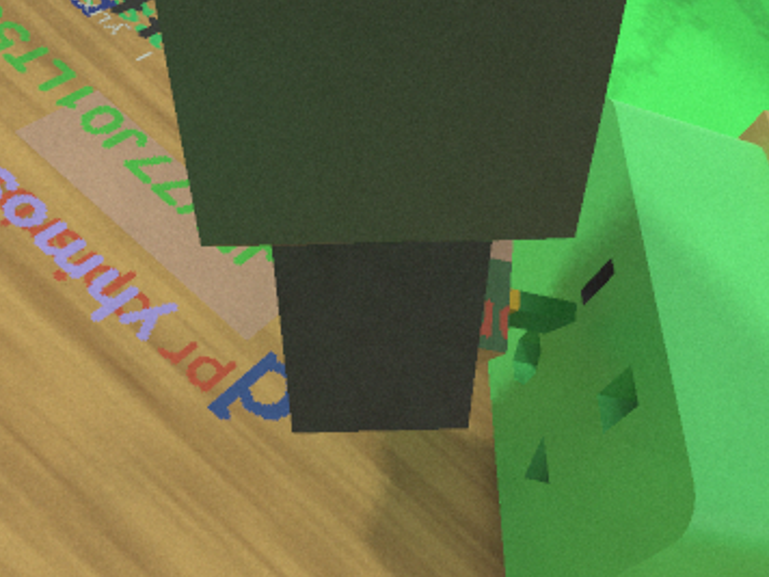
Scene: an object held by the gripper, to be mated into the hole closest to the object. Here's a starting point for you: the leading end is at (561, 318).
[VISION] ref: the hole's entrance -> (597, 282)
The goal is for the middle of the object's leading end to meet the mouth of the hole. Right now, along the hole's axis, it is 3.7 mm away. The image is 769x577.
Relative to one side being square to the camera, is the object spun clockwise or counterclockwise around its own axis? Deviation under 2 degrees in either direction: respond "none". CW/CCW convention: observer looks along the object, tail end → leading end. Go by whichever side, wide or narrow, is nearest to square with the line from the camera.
Counterclockwise

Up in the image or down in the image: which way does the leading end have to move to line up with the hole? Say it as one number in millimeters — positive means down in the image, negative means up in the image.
-6.2

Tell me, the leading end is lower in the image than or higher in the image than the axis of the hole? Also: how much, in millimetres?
Lower, 6.2 mm

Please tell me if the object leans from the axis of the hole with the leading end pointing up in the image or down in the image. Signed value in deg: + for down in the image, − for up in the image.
-1.1

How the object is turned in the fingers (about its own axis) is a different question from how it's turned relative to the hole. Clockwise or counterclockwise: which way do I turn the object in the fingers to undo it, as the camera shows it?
counterclockwise

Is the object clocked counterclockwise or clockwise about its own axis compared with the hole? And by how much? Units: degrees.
Clockwise, 19.8 degrees

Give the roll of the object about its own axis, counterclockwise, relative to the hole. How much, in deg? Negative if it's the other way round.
-19.8
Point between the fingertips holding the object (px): (373, 295)
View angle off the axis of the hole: 60.3 degrees
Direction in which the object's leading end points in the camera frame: [0.93, 0.16, 0.32]
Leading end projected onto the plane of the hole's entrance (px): (583, 323)
